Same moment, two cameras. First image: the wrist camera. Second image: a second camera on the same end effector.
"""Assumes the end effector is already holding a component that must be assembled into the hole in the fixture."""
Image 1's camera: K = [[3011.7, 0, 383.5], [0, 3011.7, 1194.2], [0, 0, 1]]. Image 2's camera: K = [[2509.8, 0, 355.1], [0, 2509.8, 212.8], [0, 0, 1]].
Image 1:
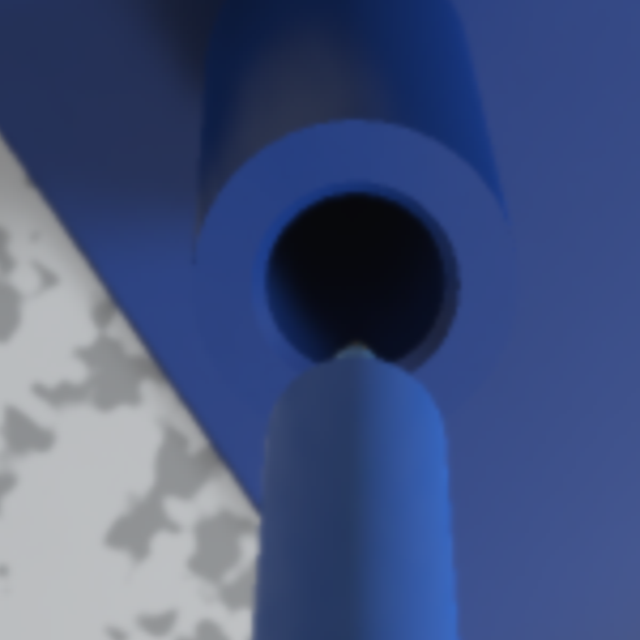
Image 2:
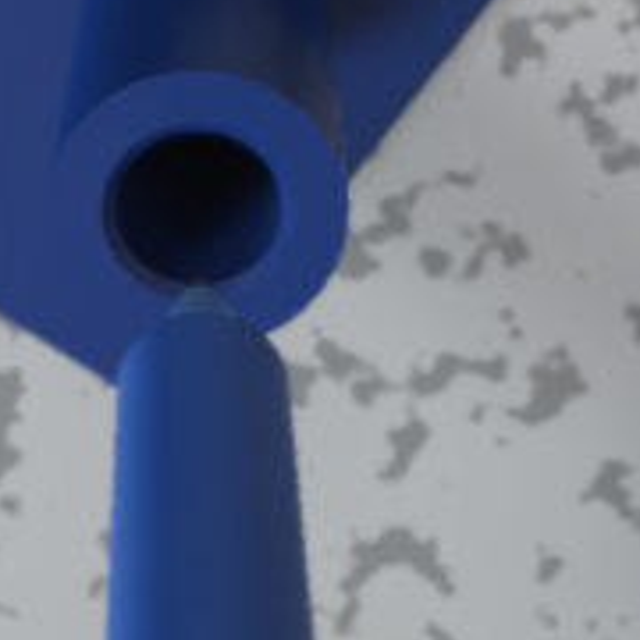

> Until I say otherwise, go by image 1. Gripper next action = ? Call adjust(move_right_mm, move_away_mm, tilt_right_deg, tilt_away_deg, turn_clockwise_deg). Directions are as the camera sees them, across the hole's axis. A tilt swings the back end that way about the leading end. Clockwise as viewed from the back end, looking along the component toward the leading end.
adjust(0.3, 0.0, 2, 0, 0)
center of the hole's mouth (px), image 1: x=355, y=287
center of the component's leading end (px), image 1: x=355, y=350
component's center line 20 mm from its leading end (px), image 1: x=355, y=464
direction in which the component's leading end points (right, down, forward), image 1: [-0.01, -0.57, 0.82]
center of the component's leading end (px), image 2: x=200, y=284
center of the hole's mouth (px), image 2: x=198, y=213
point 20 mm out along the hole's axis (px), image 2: x=194, y=329
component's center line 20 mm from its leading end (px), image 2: x=203, y=412
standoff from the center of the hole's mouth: 13 mm
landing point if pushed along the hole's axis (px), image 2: x=202, y=212
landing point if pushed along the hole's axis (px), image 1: x=351, y=287
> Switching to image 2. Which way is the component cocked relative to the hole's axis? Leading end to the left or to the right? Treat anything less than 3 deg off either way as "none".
none
